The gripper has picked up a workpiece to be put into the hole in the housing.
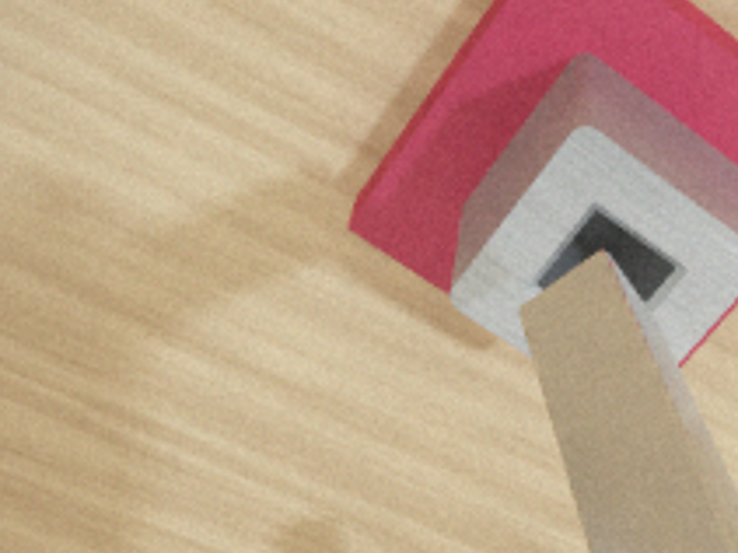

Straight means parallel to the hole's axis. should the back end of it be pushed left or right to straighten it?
left
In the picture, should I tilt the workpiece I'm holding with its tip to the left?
No
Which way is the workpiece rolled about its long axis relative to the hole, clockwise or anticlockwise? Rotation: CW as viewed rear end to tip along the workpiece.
Clockwise
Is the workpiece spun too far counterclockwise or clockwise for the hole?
Clockwise
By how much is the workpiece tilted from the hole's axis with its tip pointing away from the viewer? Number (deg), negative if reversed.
4
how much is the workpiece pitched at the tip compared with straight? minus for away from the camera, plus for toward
-4°
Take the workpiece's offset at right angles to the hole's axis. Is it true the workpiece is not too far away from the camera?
Yes
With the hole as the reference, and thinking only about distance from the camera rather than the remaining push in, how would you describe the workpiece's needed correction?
Further from the camera
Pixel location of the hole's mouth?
(606, 280)
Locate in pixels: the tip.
(589, 319)
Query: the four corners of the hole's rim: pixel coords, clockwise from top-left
(596, 213), (677, 271), (615, 343), (535, 288)
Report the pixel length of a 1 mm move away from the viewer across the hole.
8.4
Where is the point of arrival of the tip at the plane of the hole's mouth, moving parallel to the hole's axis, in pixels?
(588, 207)
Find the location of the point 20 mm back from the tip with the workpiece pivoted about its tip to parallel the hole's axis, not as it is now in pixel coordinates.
(590, 434)
